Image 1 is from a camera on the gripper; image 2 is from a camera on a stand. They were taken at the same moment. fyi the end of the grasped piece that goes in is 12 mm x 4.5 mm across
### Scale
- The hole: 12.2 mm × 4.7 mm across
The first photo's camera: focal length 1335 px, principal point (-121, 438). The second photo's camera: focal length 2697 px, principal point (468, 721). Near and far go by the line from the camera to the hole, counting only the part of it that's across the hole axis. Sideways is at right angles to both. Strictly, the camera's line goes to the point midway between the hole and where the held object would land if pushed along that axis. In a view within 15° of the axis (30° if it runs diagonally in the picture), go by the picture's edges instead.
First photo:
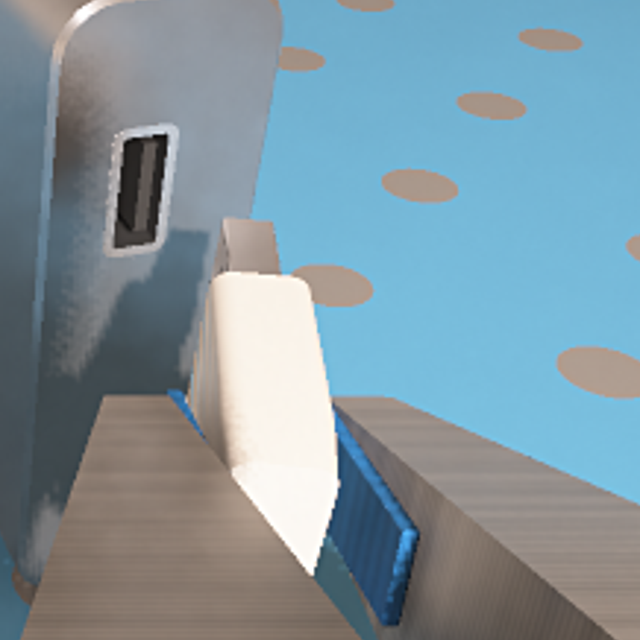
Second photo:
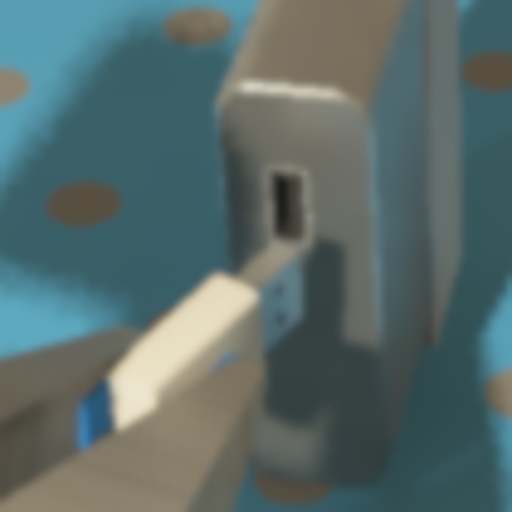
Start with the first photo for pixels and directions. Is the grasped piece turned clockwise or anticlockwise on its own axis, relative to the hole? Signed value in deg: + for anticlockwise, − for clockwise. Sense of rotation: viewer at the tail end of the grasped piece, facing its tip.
-1
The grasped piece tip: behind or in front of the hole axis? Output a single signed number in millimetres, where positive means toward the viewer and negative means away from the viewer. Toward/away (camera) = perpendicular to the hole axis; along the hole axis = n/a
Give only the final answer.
-3
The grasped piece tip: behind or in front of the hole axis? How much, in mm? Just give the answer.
behind, 3 mm
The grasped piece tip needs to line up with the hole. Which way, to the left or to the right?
left
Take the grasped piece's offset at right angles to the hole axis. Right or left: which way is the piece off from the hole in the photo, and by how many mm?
Right, 2 mm
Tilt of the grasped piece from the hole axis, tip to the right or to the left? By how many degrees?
right, 18 degrees
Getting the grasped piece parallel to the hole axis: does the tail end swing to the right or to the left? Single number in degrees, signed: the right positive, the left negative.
+18
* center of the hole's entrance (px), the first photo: (140, 192)
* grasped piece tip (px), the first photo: (236, 275)
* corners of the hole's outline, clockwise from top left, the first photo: (123, 138), (169, 132), (155, 243), (111, 249)
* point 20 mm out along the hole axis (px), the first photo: (231, 295)
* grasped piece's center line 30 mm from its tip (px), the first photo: (259, 487)
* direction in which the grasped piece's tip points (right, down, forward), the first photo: [0.15, -0.63, 0.77]
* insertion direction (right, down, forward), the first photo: [-0.25, -0.60, 0.76]
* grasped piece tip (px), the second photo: (289, 278)
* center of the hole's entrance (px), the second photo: (287, 207)
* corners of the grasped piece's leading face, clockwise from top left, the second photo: (275, 239), (301, 250), (304, 316), (279, 305)
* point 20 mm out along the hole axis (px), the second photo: (257, 289)
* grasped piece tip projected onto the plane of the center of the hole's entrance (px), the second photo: (311, 217)
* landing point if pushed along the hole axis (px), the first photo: (169, 201)
